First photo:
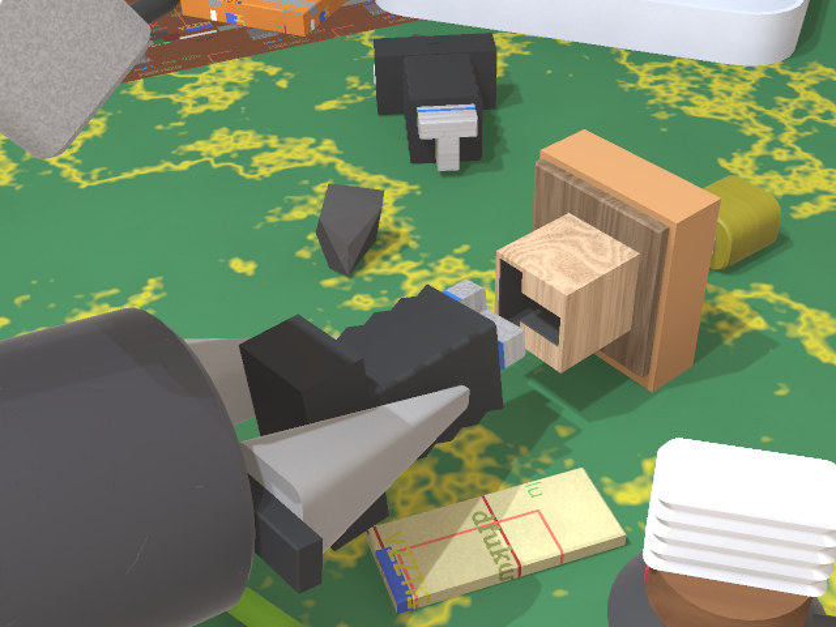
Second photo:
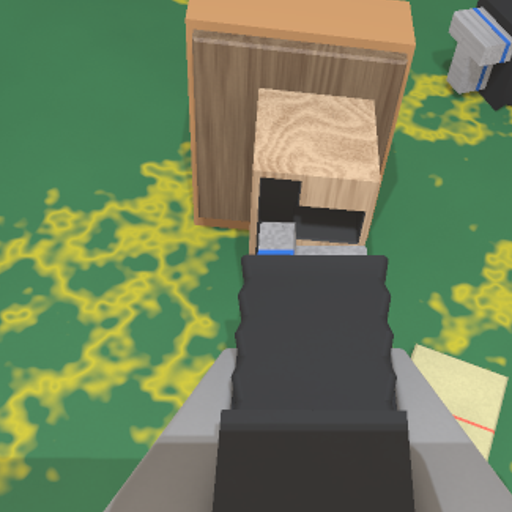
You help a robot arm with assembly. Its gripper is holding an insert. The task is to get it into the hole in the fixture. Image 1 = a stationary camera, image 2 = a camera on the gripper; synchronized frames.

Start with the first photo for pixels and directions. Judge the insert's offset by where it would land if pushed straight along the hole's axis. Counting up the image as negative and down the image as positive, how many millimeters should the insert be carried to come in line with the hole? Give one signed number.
+0.7 mm
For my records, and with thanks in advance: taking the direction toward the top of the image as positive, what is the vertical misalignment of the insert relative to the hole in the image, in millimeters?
+0.7 mm
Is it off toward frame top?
Yes
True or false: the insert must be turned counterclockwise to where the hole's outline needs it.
False
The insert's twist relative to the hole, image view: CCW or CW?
CCW
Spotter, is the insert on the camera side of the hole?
Yes
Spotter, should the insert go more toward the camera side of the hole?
No
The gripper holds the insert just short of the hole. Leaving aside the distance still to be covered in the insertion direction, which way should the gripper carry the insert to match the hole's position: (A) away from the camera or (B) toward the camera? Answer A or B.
A
